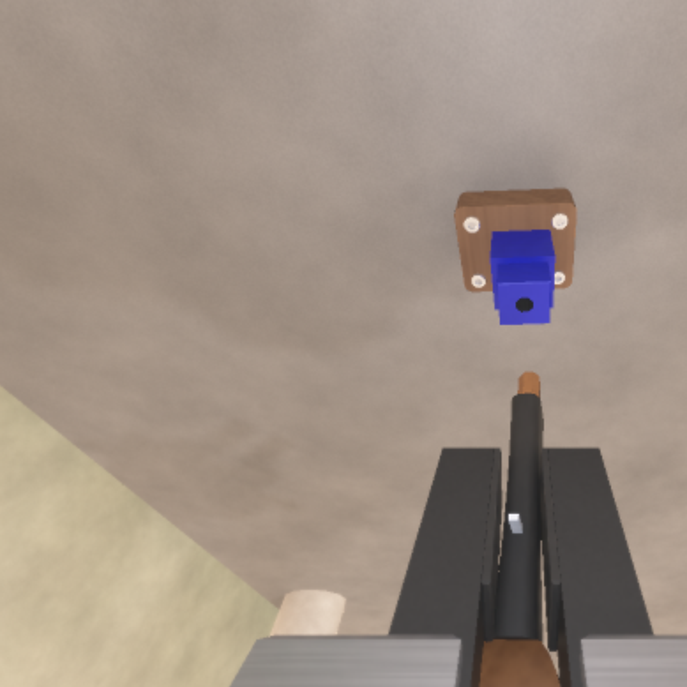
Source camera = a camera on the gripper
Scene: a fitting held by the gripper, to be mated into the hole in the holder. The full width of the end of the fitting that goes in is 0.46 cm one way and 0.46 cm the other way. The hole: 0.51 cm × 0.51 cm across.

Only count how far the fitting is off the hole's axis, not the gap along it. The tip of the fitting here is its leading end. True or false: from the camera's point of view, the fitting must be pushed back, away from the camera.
True
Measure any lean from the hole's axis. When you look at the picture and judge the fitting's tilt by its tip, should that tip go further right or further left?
The tip should go further left.
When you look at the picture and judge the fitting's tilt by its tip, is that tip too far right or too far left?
The tip is too far right.
